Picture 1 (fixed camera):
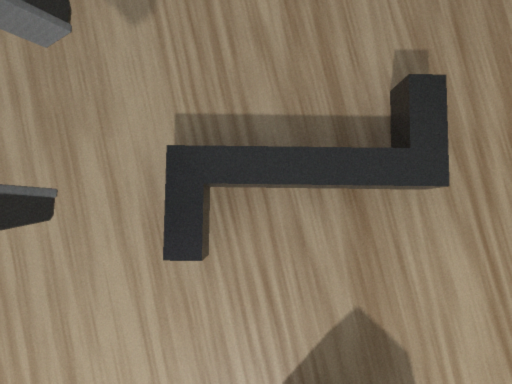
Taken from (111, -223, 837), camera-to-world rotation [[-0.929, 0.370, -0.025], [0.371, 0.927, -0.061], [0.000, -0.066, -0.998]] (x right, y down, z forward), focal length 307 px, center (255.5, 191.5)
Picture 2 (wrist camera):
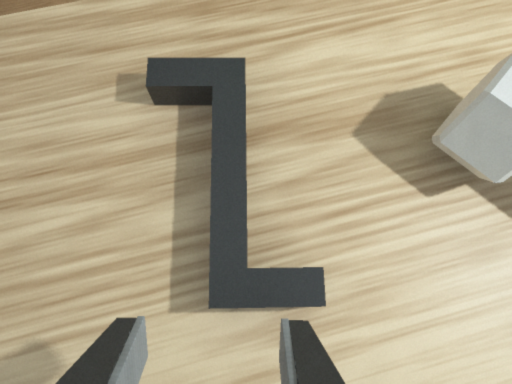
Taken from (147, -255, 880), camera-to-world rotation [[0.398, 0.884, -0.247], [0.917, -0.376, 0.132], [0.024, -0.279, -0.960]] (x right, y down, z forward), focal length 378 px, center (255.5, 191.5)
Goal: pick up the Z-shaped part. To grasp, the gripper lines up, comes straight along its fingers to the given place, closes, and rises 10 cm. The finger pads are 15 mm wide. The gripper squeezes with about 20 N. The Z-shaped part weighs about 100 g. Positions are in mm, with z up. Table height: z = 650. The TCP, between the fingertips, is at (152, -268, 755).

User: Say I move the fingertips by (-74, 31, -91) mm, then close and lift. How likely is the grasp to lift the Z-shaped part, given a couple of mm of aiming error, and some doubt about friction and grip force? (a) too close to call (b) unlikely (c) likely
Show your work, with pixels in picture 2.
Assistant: Open fingertips: (194, 179) and (263, 180)
Their height above the table: 14 mm
Way in: clear.
The fingers overlap it by 17 mm from their tips.
Width at the pads: 20 mm
Once gripped, the pads press on it head-on.
Weight: about 100 g
Center of mass: (229, 177)
The pads can hold that.
Answer: c

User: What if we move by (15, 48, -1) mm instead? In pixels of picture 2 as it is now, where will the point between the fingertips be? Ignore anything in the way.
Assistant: (371, 318)

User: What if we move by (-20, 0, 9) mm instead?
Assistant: (186, 275)

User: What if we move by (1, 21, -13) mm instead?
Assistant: (273, 309)
